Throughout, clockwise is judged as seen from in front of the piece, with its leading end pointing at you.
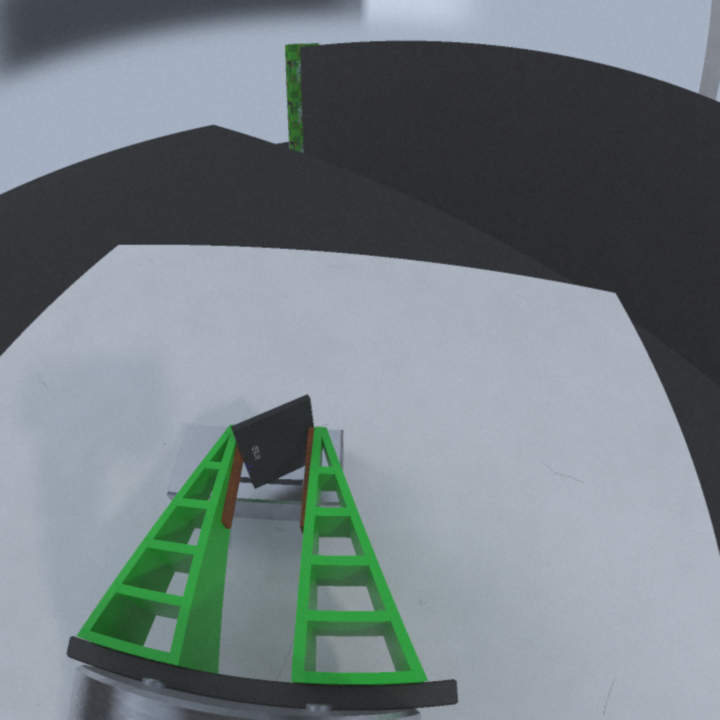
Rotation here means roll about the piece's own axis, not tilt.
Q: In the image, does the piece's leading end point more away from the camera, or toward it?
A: away
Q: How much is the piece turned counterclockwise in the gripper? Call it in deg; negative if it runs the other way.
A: -32
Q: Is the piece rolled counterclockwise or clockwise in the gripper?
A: clockwise
